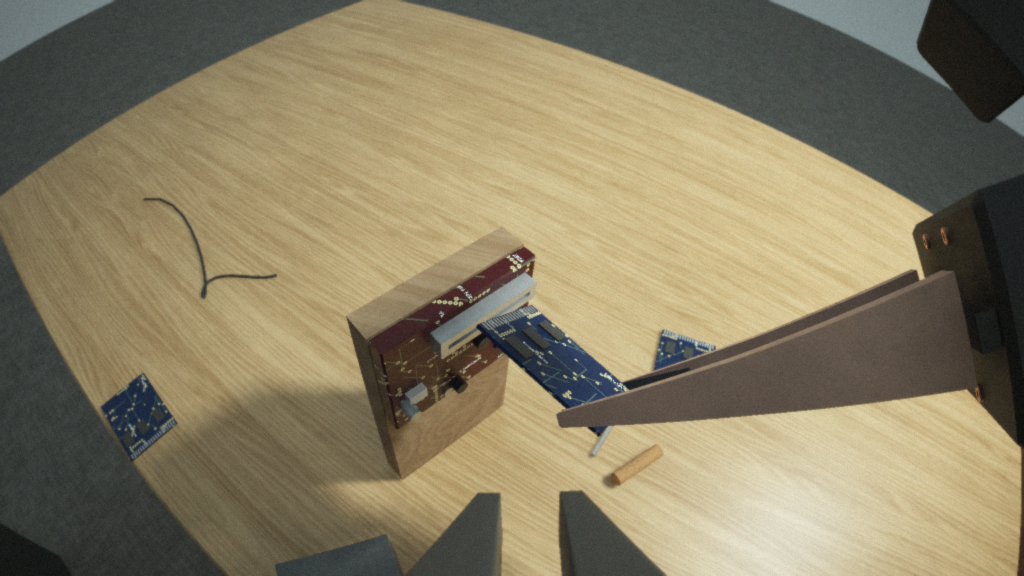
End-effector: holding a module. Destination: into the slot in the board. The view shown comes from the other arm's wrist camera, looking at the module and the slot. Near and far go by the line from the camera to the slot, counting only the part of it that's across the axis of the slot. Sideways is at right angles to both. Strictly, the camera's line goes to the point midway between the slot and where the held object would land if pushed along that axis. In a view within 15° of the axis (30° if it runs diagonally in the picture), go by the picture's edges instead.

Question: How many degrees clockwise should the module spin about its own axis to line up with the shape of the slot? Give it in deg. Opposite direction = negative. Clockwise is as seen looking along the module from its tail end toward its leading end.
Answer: -33

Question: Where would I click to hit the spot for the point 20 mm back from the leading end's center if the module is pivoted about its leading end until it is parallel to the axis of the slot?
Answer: (543, 347)

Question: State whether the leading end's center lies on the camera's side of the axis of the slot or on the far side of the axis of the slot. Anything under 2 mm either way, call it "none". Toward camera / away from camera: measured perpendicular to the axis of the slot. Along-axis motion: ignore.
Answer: Camera's side

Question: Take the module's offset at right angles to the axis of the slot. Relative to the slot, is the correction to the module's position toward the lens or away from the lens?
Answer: Away from the lens

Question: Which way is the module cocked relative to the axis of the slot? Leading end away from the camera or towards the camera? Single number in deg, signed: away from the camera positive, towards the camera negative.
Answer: -10

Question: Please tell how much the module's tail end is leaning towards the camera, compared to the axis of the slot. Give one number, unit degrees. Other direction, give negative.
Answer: -10

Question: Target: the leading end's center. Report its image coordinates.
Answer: (505, 314)

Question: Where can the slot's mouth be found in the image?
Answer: (491, 319)

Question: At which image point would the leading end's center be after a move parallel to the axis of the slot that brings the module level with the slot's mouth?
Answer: (492, 303)

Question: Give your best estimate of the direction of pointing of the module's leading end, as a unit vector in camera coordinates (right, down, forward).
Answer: [-0.72, -0.62, 0.29]

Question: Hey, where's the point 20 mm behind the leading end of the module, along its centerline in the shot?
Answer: (545, 349)

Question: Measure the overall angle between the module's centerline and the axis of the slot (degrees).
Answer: 10
